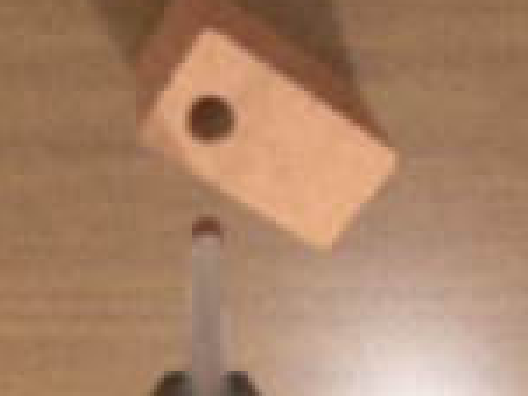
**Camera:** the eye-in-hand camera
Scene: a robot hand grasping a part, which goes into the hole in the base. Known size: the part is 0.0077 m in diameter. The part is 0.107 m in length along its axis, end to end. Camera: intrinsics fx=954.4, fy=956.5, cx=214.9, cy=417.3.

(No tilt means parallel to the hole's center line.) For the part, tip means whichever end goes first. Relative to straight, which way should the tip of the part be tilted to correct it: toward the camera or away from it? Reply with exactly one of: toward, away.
toward

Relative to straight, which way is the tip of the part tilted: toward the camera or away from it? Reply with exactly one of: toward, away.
away

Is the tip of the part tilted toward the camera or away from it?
away

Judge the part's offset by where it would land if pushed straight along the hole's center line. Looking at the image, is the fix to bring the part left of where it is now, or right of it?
The fix is to bring it right.

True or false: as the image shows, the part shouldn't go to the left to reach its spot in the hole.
True

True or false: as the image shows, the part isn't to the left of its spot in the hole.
False

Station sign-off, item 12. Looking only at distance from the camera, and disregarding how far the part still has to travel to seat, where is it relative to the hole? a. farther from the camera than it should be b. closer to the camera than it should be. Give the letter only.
a

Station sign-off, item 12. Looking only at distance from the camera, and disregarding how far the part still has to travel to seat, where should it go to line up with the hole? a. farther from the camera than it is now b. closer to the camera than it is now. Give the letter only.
b

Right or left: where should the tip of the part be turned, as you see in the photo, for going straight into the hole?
left
